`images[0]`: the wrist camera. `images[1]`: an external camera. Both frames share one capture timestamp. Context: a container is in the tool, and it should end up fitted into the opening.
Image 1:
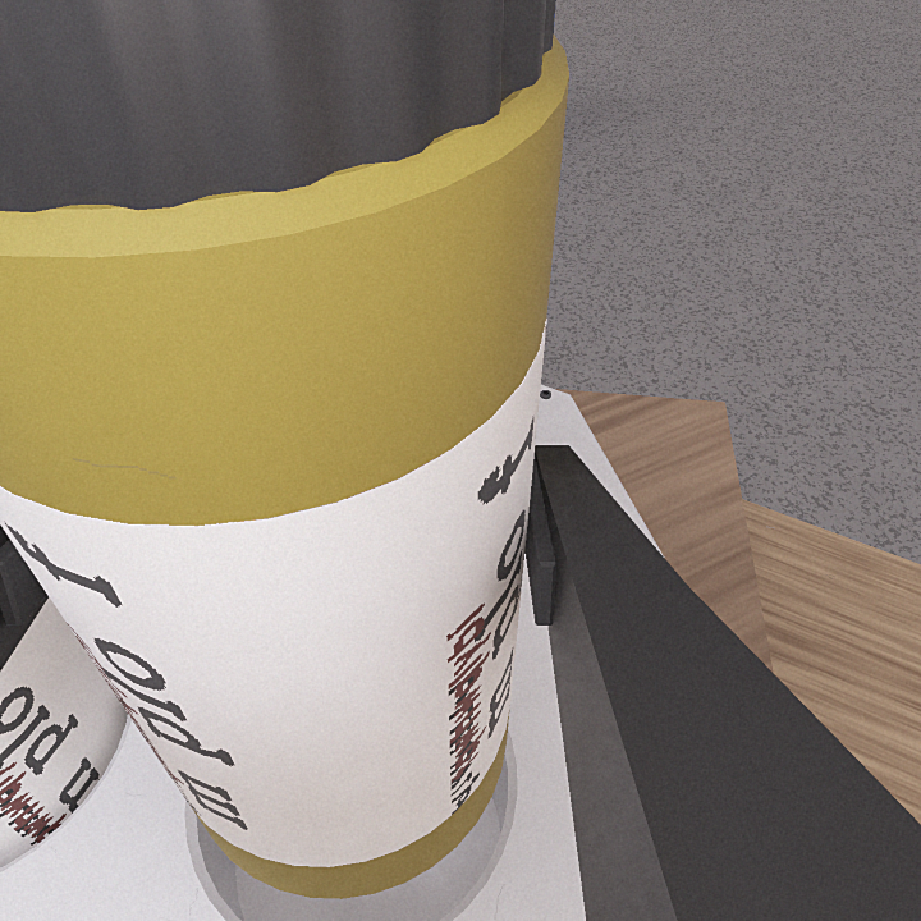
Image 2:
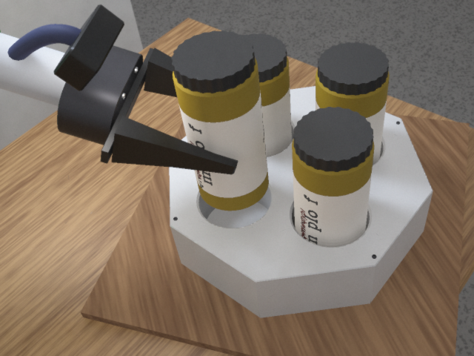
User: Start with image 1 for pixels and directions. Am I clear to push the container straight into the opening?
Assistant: Yes. It's lined up and straight, so slide it straight in.
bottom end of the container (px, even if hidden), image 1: (351, 729)
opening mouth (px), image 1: (353, 774)
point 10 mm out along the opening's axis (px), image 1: (349, 756)
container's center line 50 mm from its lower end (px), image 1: (320, 594)
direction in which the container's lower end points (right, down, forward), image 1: [0.00, 0.70, 0.72]
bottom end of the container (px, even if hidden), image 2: (233, 185)
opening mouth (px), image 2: (234, 197)
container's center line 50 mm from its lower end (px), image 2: (227, 146)
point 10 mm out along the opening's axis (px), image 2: (233, 190)
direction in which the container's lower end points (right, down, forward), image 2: [0.11, 0.67, 0.73]
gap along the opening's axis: 19.9 mm
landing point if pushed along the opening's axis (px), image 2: (236, 198)
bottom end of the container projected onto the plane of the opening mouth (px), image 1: (359, 768)
